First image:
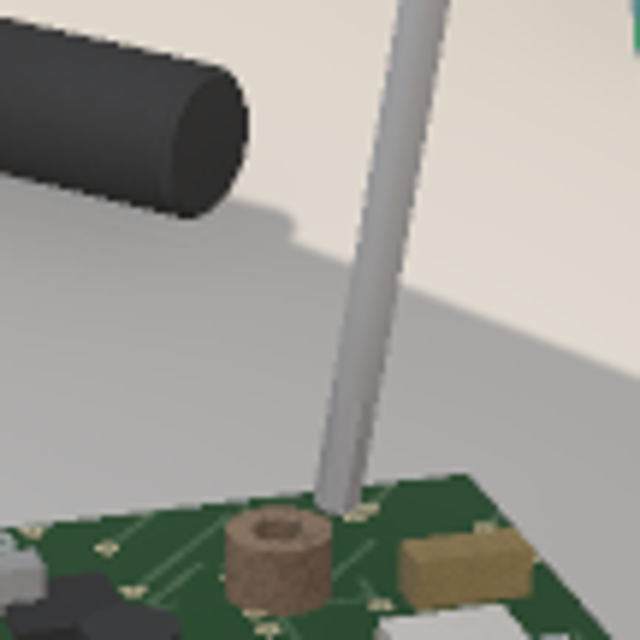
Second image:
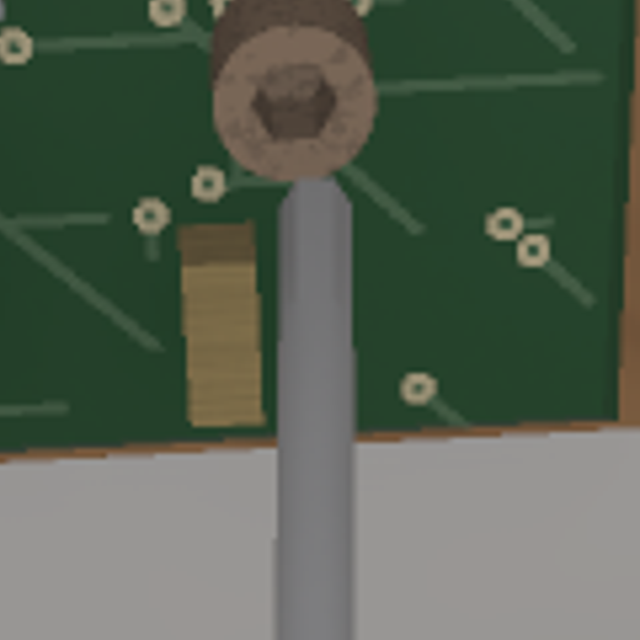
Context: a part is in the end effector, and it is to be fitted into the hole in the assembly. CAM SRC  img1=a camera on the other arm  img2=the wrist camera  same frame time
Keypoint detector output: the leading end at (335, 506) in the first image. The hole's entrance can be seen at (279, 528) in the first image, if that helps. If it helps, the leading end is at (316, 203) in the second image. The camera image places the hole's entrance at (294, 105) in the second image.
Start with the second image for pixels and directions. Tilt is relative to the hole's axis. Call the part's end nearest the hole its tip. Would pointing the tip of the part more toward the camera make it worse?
Yes

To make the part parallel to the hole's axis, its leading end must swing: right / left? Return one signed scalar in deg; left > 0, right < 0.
4

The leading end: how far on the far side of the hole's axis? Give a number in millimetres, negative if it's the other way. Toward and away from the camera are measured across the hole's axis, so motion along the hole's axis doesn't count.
5

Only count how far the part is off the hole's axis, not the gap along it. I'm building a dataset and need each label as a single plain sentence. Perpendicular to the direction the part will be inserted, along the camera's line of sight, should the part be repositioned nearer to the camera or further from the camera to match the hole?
It should be repositioned nearer to the camera.
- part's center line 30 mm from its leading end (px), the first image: (397, 155)
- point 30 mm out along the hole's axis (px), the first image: (284, 168)
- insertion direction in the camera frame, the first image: [-0.07, 0.91, 0.40]
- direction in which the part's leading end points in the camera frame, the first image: [-0.20, 0.89, 0.40]
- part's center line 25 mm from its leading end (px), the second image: (315, 527)
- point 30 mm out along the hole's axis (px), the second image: (328, 429)
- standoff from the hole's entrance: 1 mm
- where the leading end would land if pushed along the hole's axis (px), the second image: (315, 194)
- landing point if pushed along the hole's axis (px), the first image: (335, 516)

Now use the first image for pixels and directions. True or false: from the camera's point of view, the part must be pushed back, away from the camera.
False

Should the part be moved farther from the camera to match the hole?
No

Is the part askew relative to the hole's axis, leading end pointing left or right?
left

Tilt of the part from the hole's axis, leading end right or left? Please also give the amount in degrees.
left, 8°
